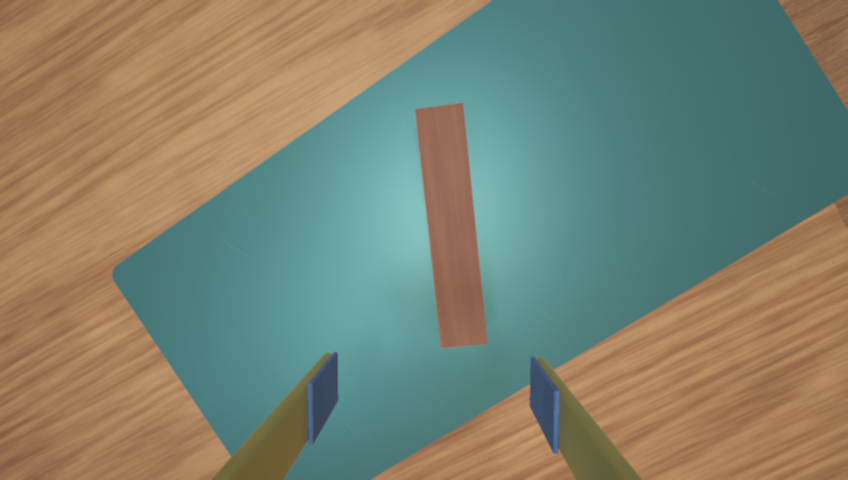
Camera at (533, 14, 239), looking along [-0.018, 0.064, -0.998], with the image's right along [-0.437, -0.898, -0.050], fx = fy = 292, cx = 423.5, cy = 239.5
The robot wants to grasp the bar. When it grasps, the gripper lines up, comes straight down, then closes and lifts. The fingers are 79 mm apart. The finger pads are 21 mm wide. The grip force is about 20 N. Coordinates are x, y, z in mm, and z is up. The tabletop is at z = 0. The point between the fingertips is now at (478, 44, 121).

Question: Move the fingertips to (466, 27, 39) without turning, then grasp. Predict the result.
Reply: The fingers miss it, and close on air.
